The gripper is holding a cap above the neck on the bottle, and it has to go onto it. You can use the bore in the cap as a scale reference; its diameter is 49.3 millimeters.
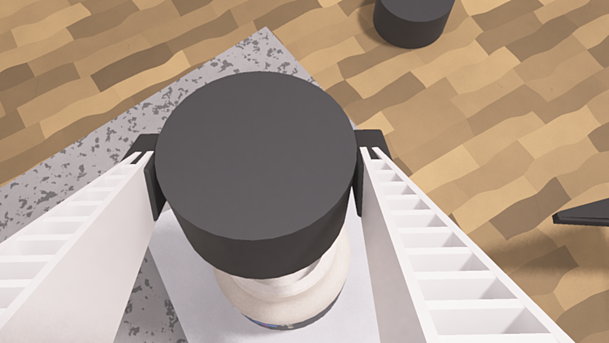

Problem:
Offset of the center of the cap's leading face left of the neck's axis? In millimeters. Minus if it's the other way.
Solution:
1.4

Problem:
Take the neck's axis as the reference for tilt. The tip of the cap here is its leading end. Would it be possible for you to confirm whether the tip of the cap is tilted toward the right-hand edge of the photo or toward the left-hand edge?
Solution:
It is tilted toward the left-hand edge.

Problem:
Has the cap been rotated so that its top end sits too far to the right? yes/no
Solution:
yes

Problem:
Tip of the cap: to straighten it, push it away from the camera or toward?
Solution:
Away

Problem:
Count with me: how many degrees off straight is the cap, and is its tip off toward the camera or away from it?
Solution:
8 degrees, toward the camera.
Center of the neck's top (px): [277, 236]
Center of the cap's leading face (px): [263, 198]
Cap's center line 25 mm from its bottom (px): [257, 155]
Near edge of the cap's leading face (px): [284, 276]
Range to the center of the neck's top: 19.7 cm
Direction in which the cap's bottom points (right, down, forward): [-0.01, 0.51, 0.86]
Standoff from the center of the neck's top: 47.5 mm
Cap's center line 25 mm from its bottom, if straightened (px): [255, 167]
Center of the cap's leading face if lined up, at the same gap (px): [268, 197]
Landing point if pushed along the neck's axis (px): [274, 236]
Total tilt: 8 degrees
